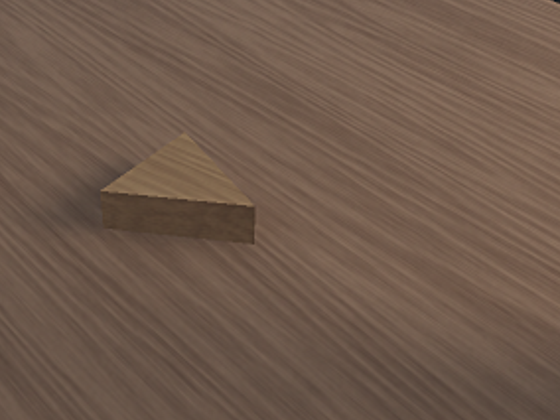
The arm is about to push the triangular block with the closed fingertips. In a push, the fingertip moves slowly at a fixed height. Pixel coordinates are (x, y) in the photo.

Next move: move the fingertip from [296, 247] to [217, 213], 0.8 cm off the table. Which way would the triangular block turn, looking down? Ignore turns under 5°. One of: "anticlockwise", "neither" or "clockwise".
neither
